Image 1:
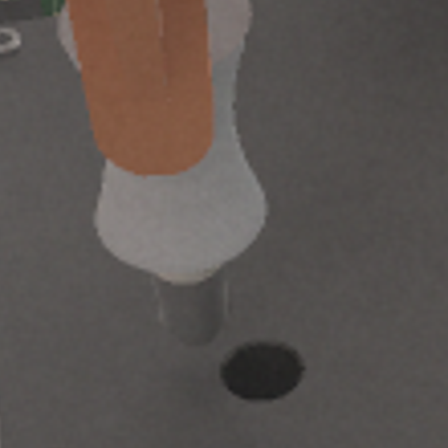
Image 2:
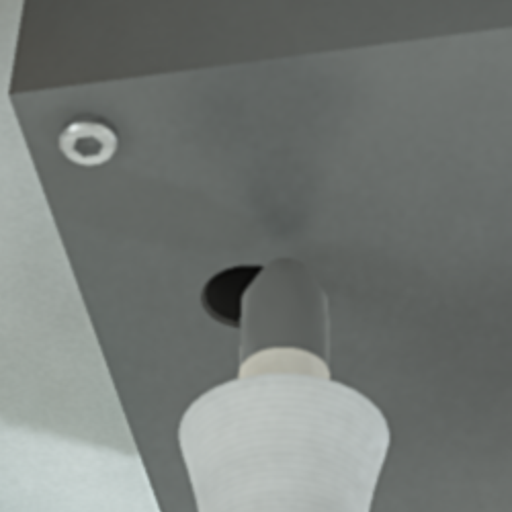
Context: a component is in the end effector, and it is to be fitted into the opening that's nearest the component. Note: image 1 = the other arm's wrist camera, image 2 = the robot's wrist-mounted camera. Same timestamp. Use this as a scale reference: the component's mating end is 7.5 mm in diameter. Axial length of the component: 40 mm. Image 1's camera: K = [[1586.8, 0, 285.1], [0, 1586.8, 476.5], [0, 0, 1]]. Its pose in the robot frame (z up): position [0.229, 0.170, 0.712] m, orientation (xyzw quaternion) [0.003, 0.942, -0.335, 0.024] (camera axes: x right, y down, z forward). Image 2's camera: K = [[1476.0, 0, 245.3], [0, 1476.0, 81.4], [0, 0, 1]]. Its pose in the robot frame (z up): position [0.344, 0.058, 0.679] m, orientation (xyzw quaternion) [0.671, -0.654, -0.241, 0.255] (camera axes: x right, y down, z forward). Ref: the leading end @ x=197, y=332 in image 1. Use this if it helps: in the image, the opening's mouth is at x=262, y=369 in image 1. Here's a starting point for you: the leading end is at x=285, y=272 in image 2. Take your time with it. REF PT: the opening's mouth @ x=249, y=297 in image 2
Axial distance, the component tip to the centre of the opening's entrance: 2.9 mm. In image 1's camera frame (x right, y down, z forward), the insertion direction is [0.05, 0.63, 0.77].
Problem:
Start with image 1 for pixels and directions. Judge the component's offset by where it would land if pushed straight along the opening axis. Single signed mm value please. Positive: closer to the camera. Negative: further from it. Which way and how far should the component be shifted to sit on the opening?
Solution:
3.6
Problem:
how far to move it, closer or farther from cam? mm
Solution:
closer, 3.6 mm
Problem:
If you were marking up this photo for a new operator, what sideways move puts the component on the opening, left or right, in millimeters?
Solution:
Right, 6.4 mm
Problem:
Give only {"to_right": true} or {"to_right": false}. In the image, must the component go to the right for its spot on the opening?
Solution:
{"to_right": true}
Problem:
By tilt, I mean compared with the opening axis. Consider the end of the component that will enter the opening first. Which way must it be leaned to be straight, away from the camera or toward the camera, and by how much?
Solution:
Toward the camera, 2°
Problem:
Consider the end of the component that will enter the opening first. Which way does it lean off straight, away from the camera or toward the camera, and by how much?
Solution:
Away from the camera, 2°
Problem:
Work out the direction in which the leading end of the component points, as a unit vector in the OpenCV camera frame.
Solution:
[0.05, 0.60, 0.80]
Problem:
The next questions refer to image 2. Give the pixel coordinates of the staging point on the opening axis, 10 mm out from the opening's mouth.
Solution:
x=250, y=384
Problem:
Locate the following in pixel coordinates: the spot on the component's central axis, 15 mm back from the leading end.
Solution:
x=283, y=412
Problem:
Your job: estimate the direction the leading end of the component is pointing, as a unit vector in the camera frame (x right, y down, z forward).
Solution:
[0.03, -0.66, 0.75]
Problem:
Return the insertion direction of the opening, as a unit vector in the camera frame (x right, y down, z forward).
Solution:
[-0.01, -0.66, 0.75]
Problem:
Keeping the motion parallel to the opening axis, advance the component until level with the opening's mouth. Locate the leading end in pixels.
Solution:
x=284, y=248
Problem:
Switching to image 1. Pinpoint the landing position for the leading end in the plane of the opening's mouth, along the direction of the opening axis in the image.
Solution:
x=199, y=351
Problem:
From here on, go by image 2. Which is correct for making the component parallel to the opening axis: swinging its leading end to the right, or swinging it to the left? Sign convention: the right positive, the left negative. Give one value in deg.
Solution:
-2
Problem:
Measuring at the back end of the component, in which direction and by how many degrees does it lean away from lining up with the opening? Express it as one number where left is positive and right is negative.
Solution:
+2°
